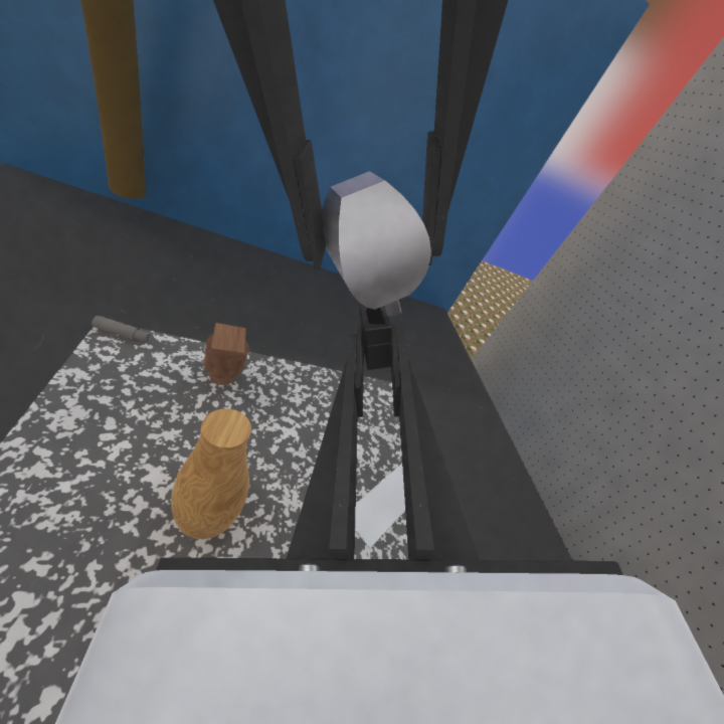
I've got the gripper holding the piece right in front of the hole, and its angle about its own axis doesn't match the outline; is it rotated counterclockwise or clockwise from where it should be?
It's rotated 9° counterclockwise from where it should be.

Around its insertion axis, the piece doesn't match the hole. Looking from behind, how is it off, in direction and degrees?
Counter-clockwise by 9°

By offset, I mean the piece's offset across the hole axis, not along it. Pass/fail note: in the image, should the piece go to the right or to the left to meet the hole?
To the left

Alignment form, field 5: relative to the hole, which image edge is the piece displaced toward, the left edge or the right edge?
Right edge

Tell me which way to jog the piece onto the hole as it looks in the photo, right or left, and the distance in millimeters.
Left, 6 millimeters

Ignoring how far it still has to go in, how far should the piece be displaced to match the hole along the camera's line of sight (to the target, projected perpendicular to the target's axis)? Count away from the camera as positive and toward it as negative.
+1 mm

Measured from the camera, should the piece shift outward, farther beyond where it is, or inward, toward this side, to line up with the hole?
Outward

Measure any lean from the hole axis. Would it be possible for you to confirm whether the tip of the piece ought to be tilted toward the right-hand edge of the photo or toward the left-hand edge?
It ought to be tilted toward the left-hand edge.

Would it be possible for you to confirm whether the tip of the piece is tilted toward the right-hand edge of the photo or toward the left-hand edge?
It is tilted toward the right-hand edge.

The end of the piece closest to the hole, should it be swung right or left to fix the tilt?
It should be swung left.
